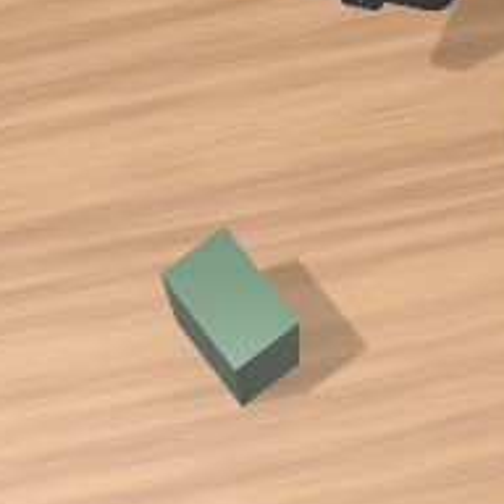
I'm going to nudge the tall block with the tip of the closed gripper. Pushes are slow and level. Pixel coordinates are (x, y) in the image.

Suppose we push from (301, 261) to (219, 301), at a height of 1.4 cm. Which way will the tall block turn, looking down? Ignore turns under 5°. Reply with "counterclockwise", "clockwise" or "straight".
counterclockwise

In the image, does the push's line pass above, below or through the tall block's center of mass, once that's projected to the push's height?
Above it

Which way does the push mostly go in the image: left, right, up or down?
left
